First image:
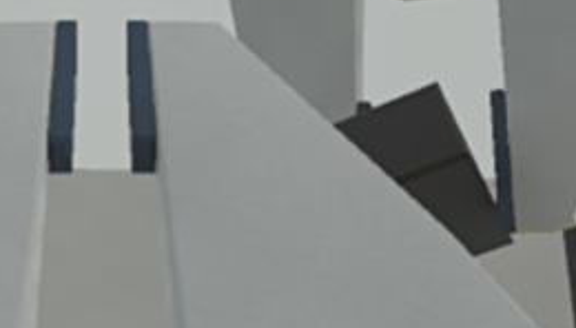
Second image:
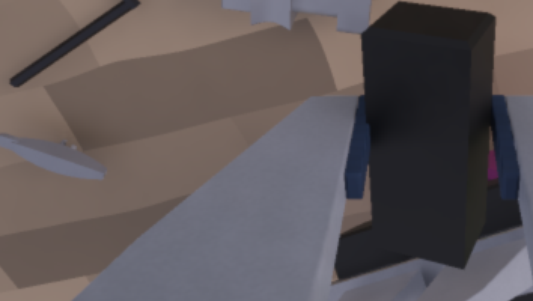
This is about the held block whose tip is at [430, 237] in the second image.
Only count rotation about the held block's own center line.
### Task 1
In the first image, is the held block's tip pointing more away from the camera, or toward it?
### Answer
toward
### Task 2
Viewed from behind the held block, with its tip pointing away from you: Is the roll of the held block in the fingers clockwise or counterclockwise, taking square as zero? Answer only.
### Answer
clockwise
